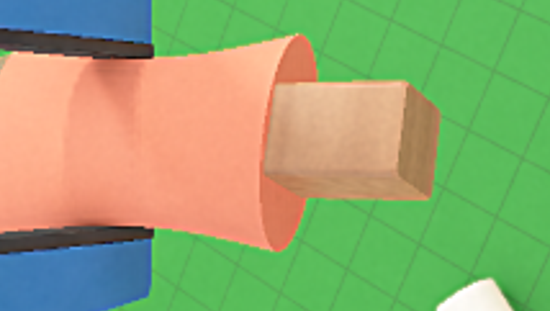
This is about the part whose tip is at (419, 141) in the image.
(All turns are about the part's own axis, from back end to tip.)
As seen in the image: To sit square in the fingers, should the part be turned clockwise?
no
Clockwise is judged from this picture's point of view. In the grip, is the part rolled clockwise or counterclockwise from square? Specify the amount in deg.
clockwise, 17°
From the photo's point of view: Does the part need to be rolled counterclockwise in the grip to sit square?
yes
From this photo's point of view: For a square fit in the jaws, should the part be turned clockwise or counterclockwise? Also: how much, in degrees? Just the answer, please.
counterclockwise, 17°
